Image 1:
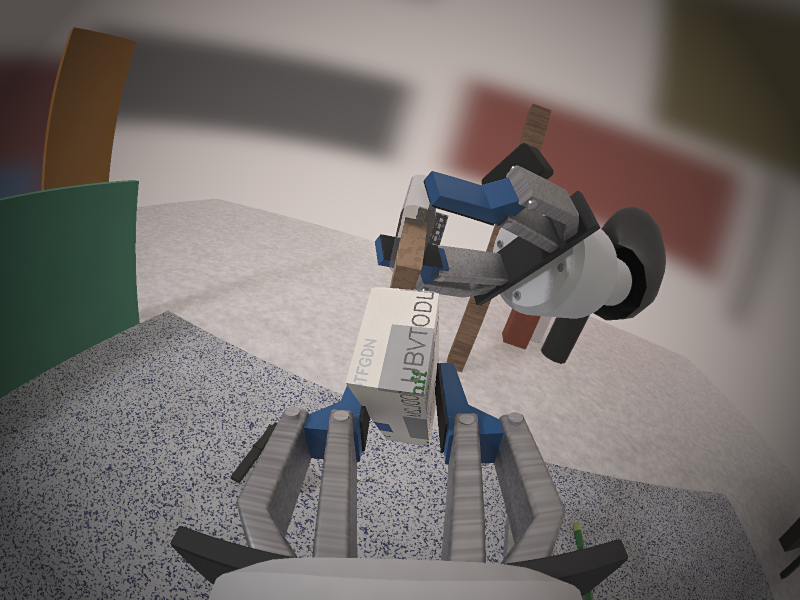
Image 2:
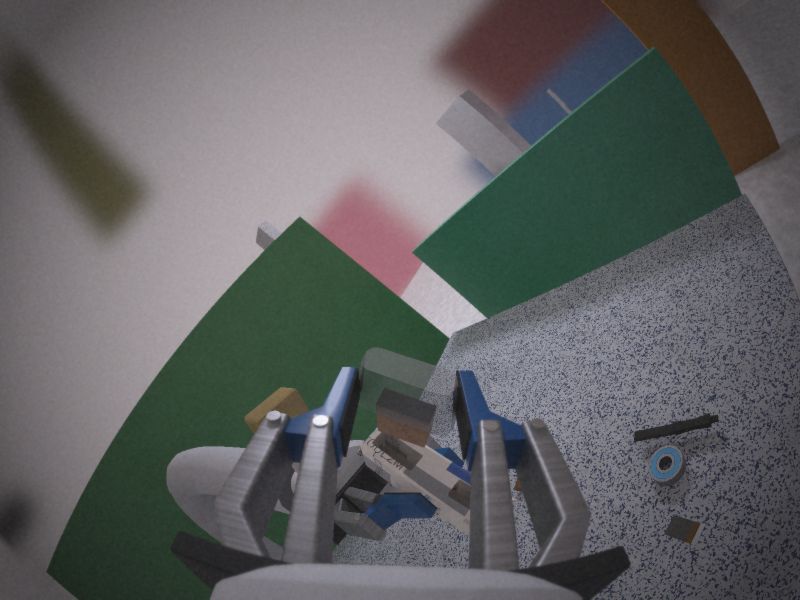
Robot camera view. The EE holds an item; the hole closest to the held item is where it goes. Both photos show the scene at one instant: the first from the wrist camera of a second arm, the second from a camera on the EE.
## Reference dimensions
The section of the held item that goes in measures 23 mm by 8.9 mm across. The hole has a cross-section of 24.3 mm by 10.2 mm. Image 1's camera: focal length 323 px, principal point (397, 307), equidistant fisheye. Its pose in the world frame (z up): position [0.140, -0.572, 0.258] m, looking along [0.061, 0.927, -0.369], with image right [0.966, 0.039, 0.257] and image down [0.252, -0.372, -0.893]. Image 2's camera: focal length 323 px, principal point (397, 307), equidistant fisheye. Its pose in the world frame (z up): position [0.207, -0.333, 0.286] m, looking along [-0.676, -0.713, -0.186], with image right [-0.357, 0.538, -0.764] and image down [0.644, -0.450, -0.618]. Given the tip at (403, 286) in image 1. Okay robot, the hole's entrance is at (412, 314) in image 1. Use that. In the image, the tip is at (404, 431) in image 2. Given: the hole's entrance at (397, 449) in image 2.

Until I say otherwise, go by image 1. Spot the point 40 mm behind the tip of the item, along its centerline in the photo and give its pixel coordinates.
(415, 215)
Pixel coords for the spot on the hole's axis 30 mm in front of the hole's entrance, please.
(424, 251)
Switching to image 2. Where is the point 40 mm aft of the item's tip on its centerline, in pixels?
(407, 383)
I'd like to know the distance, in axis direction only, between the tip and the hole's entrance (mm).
11.9 mm
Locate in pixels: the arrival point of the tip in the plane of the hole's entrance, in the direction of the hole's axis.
(404, 441)
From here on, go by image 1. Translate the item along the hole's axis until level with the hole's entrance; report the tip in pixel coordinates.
(397, 313)
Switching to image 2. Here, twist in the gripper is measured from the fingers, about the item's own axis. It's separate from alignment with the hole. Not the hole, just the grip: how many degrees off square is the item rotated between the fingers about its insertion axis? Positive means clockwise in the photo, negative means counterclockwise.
20.2°
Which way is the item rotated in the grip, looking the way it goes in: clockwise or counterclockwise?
clockwise
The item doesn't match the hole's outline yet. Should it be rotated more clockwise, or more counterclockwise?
It should be rotated more clockwise.
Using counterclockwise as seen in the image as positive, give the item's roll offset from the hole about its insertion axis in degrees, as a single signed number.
15.5
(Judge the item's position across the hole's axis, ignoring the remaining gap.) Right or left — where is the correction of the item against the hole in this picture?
Left
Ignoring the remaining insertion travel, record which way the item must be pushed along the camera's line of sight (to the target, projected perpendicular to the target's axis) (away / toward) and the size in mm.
Toward, 4.3 mm
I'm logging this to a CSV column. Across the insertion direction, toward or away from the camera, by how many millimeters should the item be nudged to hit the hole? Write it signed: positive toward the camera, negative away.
4.3
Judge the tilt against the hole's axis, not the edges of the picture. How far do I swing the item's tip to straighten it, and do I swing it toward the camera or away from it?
1.7°, away from the camera
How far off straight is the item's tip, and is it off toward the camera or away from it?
1.7°, toward the camera
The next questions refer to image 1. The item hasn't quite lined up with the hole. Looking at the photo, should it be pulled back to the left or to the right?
It should be pulled back to the right.
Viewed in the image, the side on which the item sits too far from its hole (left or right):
Left
